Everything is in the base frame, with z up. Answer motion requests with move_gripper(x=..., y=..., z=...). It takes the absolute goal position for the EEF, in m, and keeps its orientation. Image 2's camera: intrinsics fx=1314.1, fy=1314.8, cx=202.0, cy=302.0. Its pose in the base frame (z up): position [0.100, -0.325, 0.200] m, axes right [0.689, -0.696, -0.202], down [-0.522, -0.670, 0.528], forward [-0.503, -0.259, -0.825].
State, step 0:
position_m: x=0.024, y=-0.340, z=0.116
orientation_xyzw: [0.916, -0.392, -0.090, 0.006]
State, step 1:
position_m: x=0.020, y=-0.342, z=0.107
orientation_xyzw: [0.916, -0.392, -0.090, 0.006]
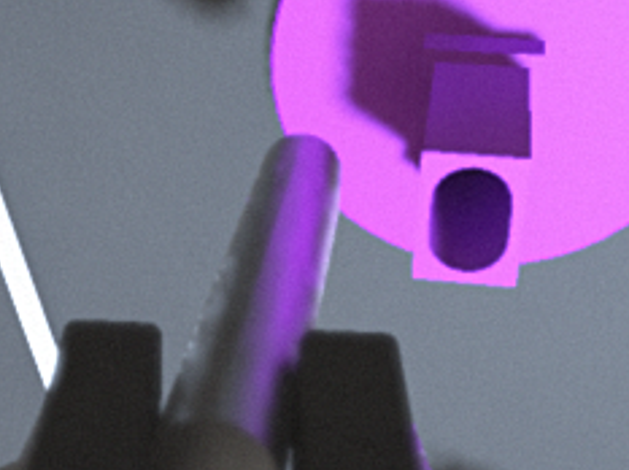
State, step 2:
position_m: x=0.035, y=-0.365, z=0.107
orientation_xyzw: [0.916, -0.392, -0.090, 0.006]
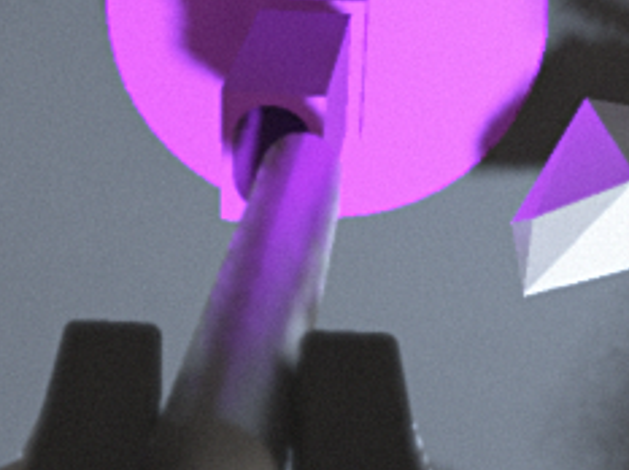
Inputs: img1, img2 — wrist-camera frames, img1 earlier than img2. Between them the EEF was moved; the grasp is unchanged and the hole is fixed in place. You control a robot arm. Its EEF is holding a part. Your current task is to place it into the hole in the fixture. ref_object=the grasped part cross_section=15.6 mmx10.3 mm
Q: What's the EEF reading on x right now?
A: 0.035 m

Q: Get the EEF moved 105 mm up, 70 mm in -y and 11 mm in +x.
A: move_gripper(x=0.046, y=-0.435, z=0.212)

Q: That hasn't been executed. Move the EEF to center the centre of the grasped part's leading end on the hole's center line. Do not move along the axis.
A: move_gripper(x=0.031, y=-0.362, z=0.107)
